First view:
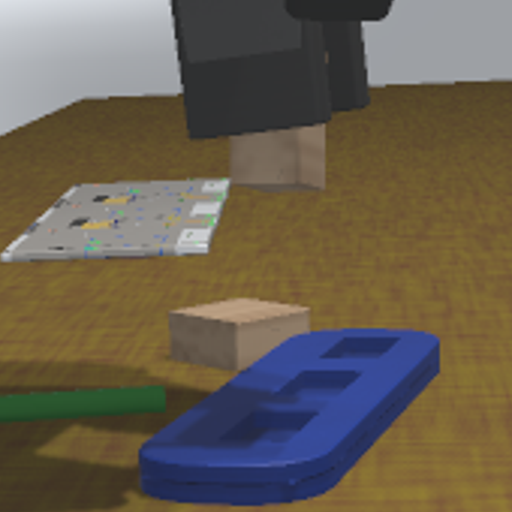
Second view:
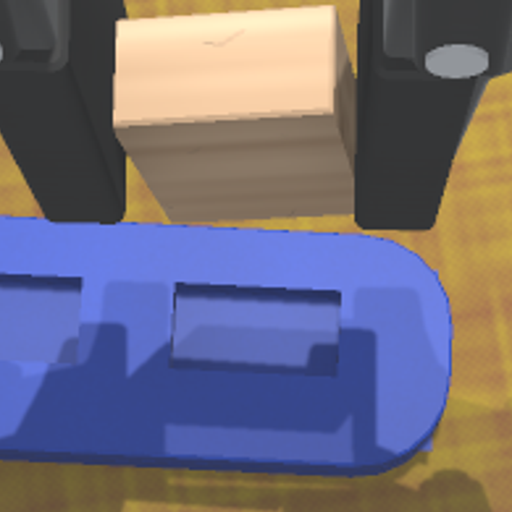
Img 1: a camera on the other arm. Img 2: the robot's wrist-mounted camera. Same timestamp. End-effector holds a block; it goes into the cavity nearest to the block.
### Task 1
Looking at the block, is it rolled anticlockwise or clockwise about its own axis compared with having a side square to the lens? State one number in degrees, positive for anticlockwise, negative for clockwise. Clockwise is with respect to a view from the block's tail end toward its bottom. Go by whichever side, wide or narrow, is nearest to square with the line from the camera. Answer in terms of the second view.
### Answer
-23
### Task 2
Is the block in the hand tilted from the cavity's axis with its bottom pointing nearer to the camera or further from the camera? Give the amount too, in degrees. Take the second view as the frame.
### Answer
nearer, 1°
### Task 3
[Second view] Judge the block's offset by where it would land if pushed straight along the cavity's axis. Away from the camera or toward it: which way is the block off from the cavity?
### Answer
away
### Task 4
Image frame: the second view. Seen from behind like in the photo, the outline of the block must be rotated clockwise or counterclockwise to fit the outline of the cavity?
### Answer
clockwise
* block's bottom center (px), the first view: (279, 188)
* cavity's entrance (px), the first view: (269, 425)
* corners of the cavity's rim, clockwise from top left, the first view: (216, 440), (253, 410), (320, 411), (286, 442)
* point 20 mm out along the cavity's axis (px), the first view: (265, 311)
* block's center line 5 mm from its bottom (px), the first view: (279, 157)
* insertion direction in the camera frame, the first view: [0.05, 0.96, 0.28]
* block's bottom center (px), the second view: (269, 173)
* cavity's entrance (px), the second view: (255, 329)
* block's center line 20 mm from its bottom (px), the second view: (229, 82)
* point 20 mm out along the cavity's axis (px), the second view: (251, 275)
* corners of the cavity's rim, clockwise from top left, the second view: (174, 282), (341, 290), (337, 377), (169, 368)
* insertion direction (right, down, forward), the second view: [-0.02, 0.13, 0.99]
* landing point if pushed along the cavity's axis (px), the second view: (273, 304)
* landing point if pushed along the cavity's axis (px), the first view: (287, 429)
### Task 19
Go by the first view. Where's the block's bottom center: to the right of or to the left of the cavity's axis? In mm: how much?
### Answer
right, 3.0 mm
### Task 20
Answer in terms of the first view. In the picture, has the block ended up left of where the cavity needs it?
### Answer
No
